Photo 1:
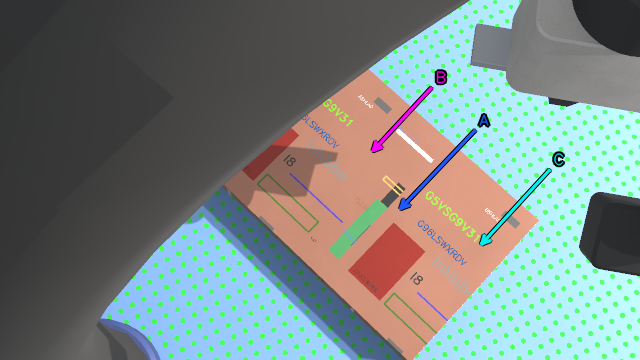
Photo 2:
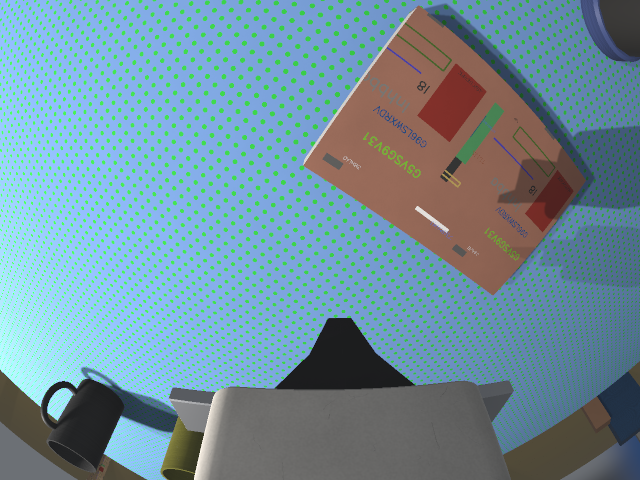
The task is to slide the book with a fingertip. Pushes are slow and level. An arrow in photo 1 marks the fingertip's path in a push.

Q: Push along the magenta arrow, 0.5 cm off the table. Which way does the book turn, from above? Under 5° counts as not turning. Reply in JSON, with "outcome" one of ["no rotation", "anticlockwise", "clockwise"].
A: {"outcome": "anticlockwise"}
